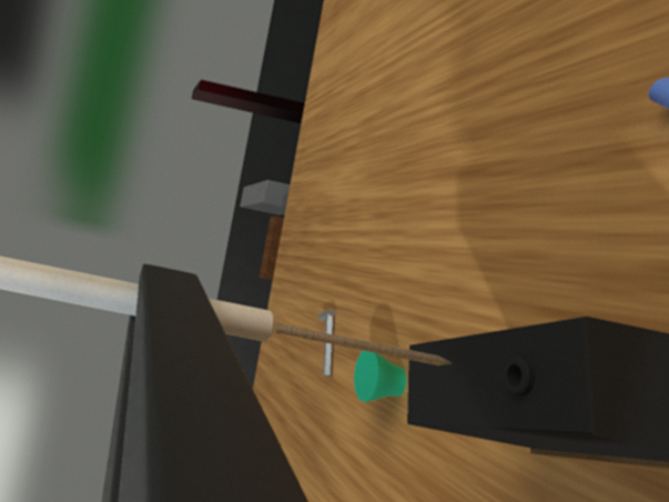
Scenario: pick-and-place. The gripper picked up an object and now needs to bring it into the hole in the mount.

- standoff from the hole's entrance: 17 mm
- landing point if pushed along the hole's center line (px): [528, 378]
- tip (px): [451, 363]
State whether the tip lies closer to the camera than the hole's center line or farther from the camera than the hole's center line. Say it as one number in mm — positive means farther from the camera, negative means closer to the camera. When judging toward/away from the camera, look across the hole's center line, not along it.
-4
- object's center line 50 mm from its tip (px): [214, 315]
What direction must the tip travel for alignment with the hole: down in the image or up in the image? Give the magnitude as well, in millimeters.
0 mm
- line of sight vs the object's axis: 58°
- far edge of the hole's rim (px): [507, 373]
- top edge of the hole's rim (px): [515, 363]
